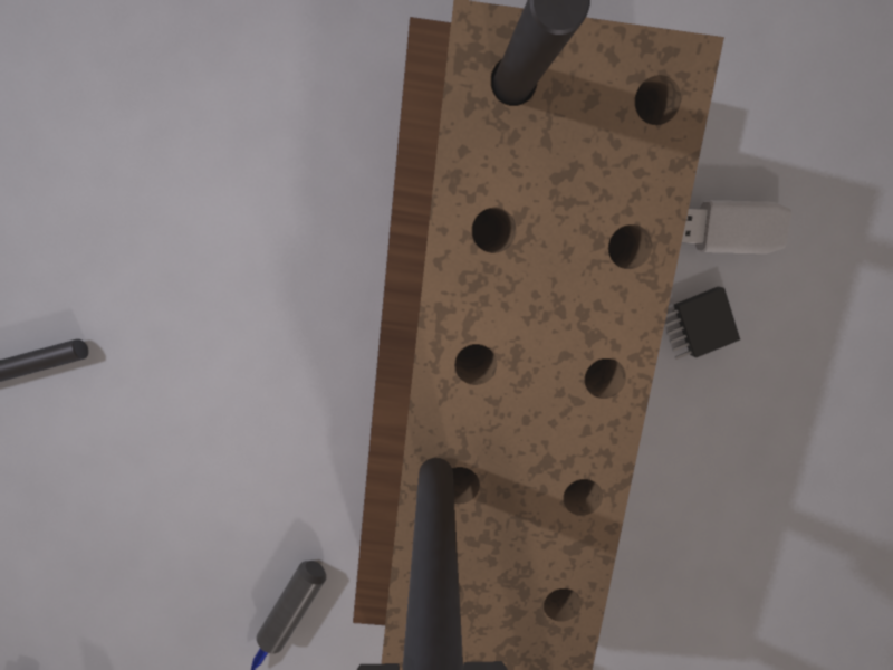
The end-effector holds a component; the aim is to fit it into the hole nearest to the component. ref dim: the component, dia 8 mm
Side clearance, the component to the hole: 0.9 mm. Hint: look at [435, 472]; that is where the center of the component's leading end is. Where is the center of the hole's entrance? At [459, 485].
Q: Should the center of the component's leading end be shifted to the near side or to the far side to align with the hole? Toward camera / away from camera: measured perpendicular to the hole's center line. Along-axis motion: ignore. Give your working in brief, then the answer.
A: Tip at [435, 472], hole at [459, 485]
Gap along the axis ≈ 2.4 mm
Pushed straight in, it lands at [435, 467]
Its miss has a component of 19.0 px to the near side
Scale that way ≈ 3.84 px/mm
Offset = 19.0 / 3.84 = 4.9 mm
So: Far side
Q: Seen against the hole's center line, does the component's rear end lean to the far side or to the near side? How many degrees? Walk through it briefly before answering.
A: Tip at [435, 472]
50 mm back along its center line: [433, 638]
If it were straight, that would be at [438, 638]
The difference has a component of 0.5 px to the near side
At about 6.07 px/mm, that's 0.5 / 6.07 = 0.1 mm
Its rear end leans asin(0.1 / 50) = 0° that way
So: 0°
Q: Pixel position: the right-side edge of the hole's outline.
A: [479, 484]
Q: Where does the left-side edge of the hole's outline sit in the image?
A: [439, 486]
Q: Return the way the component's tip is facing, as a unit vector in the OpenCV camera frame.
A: [-0.01, -0.21, 0.98]
